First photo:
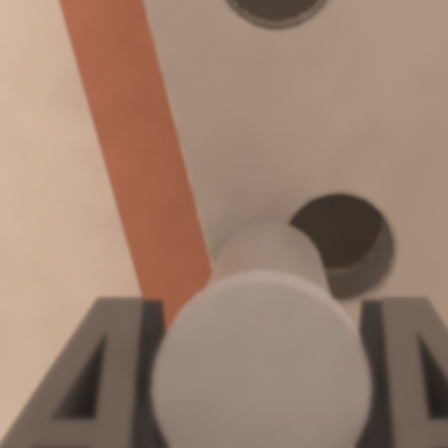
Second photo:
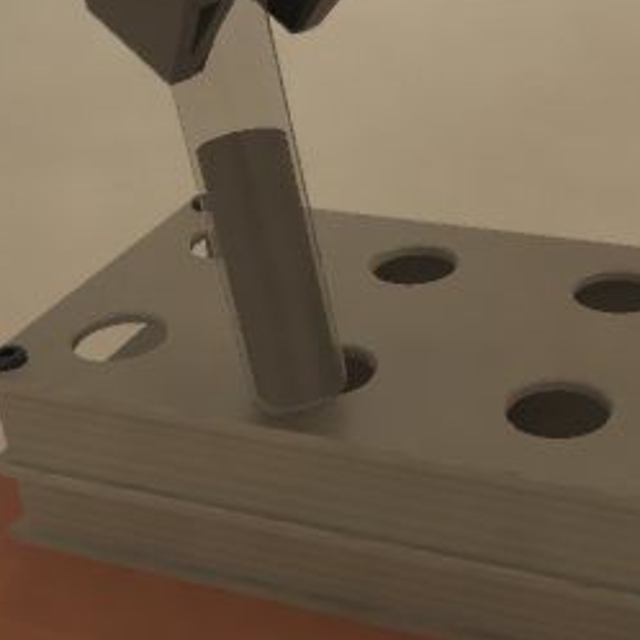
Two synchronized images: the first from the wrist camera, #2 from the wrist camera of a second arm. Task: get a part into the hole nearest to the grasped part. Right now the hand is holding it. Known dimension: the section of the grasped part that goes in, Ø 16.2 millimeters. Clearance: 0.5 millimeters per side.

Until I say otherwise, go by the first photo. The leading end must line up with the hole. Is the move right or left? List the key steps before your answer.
Leading end at (269, 274), hole at (338, 250)
Gap along the axis ≈ 2.0 mm
Pushed straight in, it lands at (269, 270)
Its miss has a component of 68.3 px left
Scale that way ≈ 6.55 px/mm
Offset = 68.3 / 6.55 = 10.4 mm
=> Right

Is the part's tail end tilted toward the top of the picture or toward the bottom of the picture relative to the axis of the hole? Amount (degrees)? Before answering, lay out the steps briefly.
Leading end at (269, 274)
50 mm back along its center line: (265, 333)
If it were straight, that would be at (268, 391)
The difference has a component of 55.7 px toward the top of the picture
At about 8.43 px/mm, that's 55.7 / 8.43 = 6.6 mm
Its tail end leans asin(6.6 / 50) = 8° that way, so its leading end points toward the bottom of the picture
=> Up, 8 deg

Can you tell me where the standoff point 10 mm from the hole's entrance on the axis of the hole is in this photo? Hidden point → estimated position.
(341, 267)

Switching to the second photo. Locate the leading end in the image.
(300, 392)

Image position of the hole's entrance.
(325, 368)

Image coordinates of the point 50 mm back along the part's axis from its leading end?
(230, 97)

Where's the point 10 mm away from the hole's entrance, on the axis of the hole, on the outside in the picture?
(319, 317)

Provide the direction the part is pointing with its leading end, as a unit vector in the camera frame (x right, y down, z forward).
[0.16, 0.89, 0.42]

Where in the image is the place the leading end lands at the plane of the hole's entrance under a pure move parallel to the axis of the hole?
(301, 402)
